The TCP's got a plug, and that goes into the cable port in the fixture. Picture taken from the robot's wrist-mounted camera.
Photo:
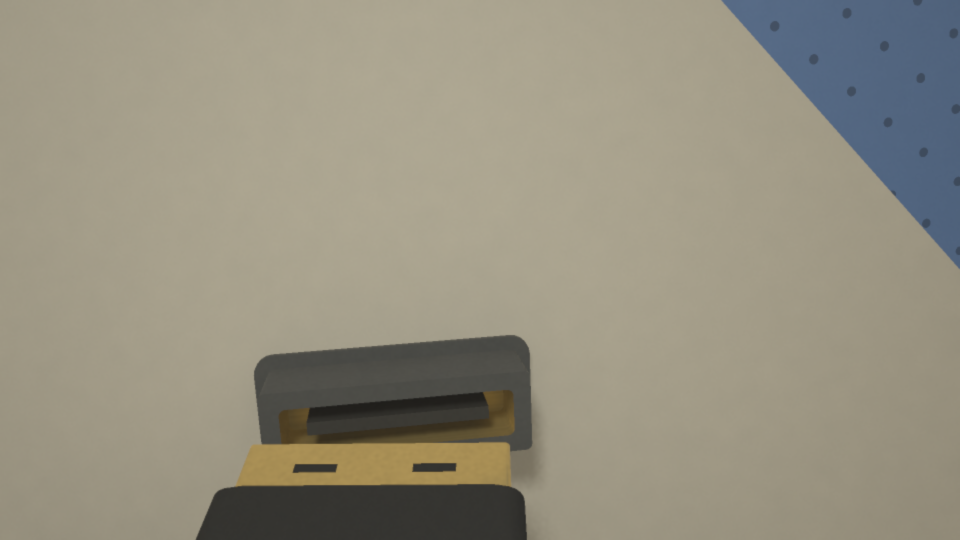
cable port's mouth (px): [399, 422]
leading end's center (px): [381, 460]
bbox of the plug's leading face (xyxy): [250, 441, 509, 480]
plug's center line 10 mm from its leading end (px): [370, 526]
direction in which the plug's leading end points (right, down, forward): [0.02, -0.50, 0.86]
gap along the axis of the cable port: 11 mm
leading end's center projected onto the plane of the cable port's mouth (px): [380, 424]
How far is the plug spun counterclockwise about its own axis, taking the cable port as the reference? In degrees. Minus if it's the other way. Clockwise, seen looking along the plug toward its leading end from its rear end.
0
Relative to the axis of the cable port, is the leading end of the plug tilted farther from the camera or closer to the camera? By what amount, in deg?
18° closer
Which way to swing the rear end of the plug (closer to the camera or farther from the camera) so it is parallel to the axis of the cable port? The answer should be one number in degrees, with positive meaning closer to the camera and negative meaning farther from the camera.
18
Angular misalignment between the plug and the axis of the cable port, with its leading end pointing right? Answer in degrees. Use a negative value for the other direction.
9
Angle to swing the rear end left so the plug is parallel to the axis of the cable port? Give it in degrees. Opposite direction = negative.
-9
